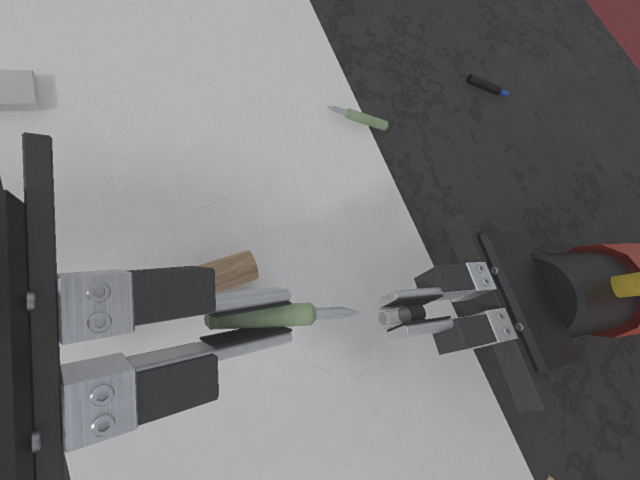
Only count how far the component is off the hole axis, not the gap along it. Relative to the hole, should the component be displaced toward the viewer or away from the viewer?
Away from the viewer
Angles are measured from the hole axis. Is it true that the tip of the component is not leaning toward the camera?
No
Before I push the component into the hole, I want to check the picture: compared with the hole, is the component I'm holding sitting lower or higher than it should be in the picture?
higher
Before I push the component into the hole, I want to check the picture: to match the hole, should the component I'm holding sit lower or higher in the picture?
lower
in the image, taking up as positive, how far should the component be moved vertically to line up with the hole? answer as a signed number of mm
-4.4 mm
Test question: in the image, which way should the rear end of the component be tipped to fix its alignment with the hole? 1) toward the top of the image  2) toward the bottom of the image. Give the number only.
2
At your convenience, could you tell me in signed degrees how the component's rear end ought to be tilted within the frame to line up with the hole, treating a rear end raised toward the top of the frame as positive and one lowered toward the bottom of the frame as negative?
-6°
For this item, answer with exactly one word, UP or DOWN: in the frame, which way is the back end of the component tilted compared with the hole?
UP
